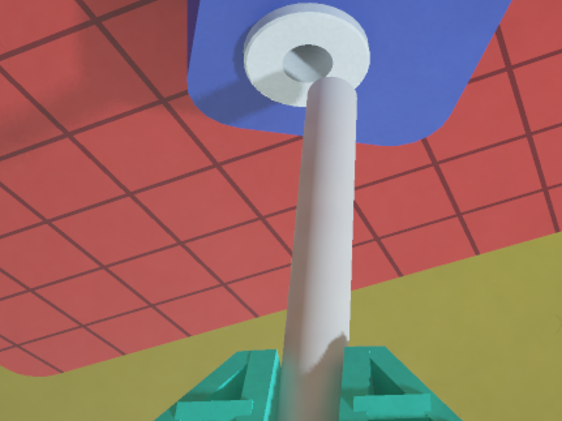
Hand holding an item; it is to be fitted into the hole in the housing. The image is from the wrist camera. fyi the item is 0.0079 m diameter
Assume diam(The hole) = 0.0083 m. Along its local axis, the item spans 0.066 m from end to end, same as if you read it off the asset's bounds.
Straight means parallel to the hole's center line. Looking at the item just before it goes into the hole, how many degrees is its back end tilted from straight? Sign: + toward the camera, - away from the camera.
+9.8°
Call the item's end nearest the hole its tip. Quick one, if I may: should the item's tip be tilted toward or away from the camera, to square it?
Toward
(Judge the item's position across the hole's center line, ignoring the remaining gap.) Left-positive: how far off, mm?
-3.3 mm
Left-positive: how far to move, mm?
3.3 mm
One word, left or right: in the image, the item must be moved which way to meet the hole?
left
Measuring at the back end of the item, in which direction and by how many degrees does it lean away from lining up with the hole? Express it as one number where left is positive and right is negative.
+6.5°
